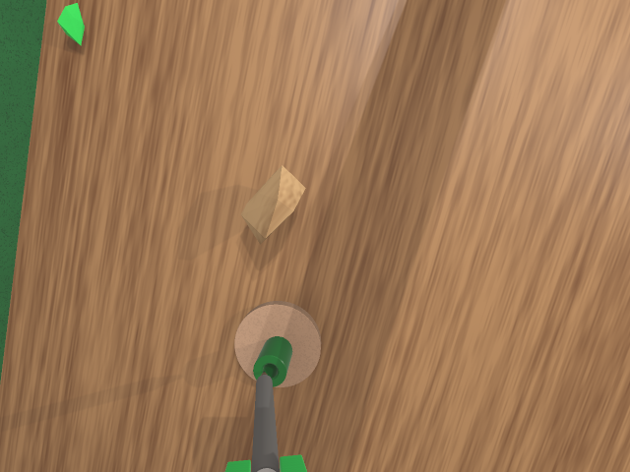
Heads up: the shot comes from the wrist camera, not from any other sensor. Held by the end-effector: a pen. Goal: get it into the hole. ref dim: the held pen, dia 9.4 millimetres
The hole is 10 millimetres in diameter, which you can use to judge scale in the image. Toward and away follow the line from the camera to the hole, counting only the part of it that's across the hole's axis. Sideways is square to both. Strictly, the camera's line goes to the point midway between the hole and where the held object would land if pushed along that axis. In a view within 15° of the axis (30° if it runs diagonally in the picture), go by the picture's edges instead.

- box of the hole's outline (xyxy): [262, 364, 277, 378]
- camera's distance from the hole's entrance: 23.6 cm
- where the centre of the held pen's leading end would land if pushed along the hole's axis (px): (264, 371)
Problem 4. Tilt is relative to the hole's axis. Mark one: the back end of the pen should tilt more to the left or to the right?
left
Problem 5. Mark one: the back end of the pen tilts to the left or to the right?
right
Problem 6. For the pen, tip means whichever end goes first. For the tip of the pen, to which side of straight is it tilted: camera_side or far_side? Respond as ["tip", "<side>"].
["tip", "far_side"]
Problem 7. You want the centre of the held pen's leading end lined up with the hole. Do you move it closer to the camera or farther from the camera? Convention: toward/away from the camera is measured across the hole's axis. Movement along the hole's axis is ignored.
closer
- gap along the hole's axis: 0 mm
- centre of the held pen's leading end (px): (264, 371)
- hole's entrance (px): (269, 371)
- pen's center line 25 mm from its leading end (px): (264, 385)
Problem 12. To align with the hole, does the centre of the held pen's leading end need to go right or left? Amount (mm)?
3 mm right
